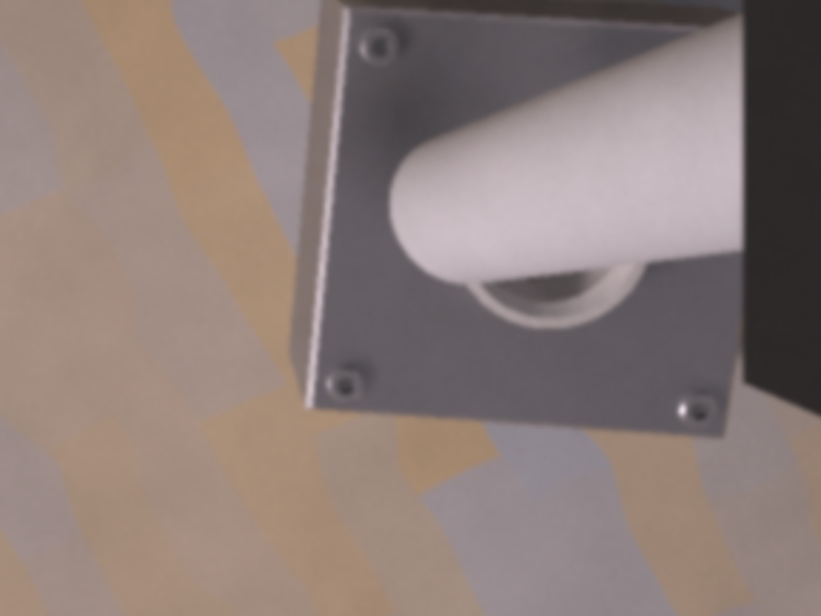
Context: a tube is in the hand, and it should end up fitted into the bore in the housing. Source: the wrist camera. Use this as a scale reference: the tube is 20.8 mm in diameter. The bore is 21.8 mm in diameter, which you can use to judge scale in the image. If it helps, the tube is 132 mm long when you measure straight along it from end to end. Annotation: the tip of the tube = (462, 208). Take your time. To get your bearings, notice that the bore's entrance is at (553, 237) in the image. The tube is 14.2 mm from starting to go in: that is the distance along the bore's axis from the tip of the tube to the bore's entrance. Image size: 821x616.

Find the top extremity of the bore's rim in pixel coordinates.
(559, 167)

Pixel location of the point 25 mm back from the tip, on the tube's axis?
(544, 187)

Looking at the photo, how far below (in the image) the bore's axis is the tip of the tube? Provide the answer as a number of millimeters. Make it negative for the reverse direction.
-8.6

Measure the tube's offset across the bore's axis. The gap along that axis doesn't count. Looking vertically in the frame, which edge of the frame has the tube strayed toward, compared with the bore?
The top edge

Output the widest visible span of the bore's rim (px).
150

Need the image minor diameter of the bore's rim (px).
137

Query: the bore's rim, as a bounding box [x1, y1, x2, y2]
[479, 167, 628, 306]

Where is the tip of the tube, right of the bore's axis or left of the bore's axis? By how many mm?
17.3 mm left

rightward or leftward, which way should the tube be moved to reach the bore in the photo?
rightward

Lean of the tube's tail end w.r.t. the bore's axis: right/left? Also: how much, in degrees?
8 degrees right

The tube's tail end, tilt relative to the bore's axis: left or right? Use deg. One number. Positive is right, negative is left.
8

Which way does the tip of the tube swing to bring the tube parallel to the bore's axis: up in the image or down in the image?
up

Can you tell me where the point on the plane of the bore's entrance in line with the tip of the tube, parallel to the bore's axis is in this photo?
(439, 180)
